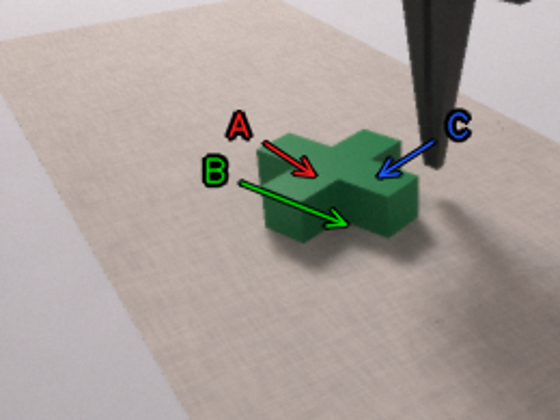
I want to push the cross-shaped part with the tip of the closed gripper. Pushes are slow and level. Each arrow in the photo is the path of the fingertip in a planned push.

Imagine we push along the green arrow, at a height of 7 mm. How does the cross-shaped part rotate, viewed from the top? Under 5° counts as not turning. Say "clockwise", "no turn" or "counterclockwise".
counterclockwise
